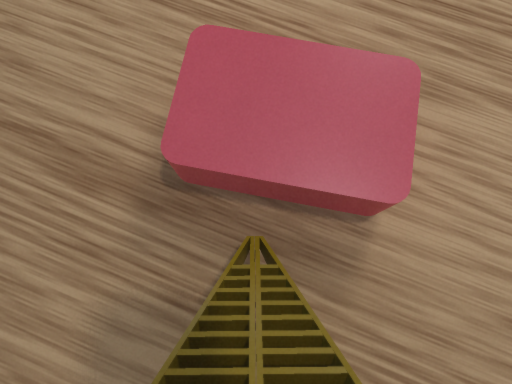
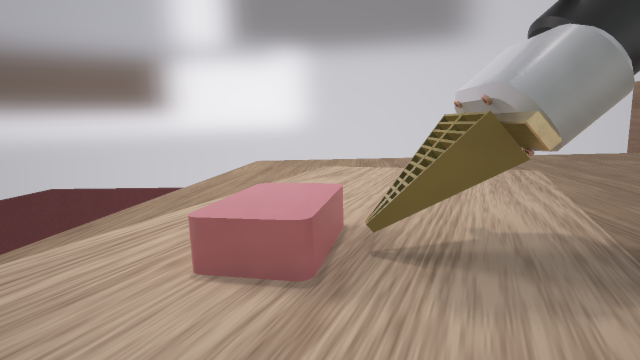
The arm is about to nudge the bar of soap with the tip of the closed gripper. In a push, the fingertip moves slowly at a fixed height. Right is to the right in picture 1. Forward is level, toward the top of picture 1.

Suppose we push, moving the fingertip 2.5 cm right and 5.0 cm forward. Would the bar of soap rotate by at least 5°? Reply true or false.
true

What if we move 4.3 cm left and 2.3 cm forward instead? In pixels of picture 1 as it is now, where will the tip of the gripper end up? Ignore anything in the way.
[141, 180]

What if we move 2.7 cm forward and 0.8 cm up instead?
[254, 164]

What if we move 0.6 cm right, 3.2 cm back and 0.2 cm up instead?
[273, 336]
